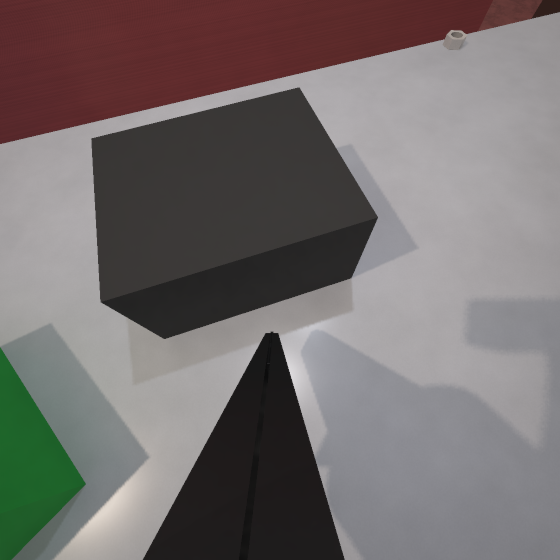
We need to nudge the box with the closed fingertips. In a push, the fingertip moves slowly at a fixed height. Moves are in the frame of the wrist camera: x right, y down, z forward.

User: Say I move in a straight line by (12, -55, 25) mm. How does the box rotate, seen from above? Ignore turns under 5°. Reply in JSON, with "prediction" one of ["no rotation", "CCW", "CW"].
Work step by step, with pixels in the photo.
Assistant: The push goes from (272, 344) to (293, 249).
In the photo, it goes mostly up.
The center of mass is at (231, 213).
The push's line passes right of the center of mass.
Pushing up, right of the center of mass, turns it counterclockwise.
Answer: {"prediction": "CCW"}

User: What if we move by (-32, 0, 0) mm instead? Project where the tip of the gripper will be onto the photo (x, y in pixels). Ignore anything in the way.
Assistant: (214, 344)
